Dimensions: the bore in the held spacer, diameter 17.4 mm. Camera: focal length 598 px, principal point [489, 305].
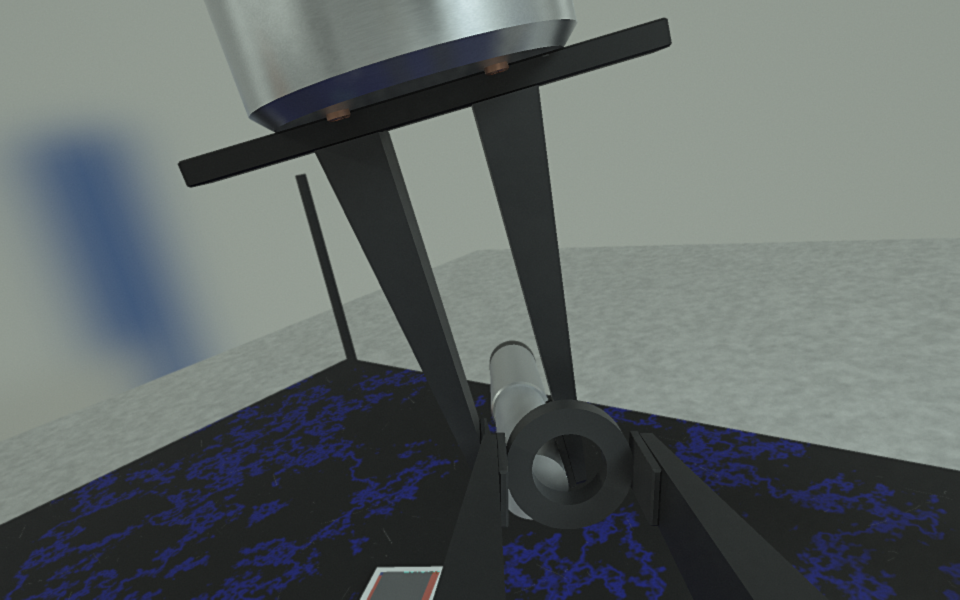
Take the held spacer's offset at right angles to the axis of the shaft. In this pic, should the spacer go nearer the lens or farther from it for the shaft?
Farther
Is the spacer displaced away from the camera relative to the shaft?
No
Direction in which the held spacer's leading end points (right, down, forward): [-0.01, -0.16, 0.99]
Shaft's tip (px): [533, 487]
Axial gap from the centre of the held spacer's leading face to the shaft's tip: 0.2 mm
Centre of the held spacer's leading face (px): [565, 457]
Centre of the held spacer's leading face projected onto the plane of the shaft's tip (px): [565, 457]
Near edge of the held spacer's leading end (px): [552, 400]
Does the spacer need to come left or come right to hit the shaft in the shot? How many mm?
Left, 9.3 mm
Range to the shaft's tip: 15.3 cm
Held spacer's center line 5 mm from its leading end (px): [568, 466]
